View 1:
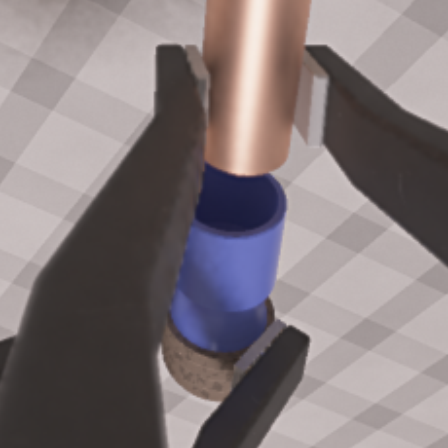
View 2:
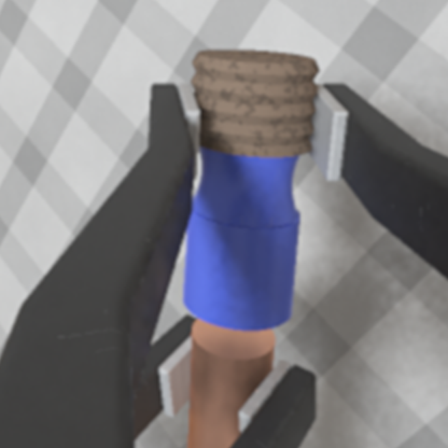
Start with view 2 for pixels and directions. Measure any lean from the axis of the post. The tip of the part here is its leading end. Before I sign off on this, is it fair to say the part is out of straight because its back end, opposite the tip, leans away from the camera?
Yes
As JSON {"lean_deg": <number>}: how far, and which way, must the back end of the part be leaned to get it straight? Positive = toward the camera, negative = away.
{"lean_deg": 6}
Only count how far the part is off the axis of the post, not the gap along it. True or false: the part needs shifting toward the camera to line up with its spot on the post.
False
